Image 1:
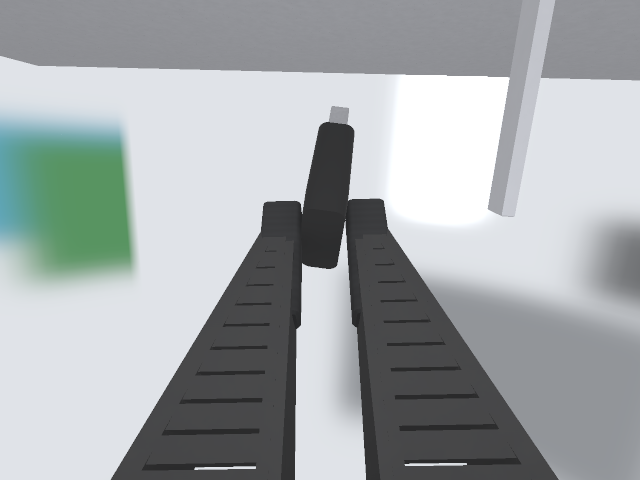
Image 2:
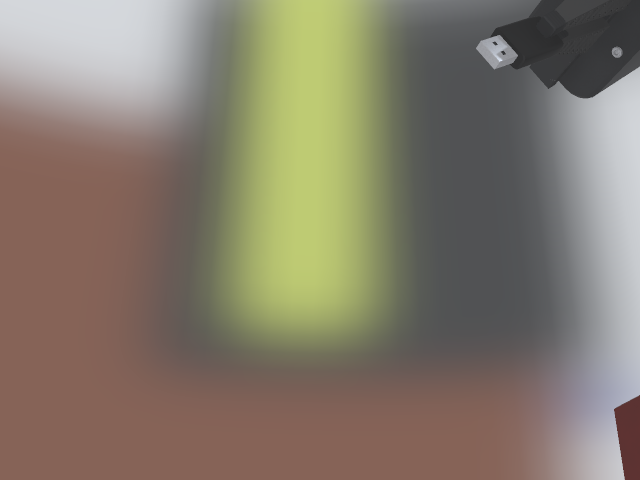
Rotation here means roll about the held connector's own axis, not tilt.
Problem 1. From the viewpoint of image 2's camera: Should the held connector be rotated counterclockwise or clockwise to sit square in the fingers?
Clockwise

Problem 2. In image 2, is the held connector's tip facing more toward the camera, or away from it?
Toward

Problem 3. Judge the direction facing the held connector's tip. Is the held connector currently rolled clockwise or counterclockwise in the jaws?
Counterclockwise
